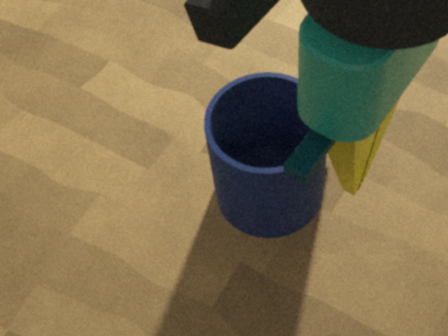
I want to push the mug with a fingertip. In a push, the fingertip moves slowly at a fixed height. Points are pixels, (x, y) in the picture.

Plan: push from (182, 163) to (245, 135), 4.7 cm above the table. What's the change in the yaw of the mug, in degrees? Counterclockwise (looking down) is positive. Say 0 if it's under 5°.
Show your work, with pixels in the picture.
In the picture, it goes mostly right.
The center of mass is at (275, 156). Projected to the push's height, it's at (274, 145).
The push's line passes above the center of mass.
Pushing right, above the center of mass, turns it clockwise.
Answer: -28
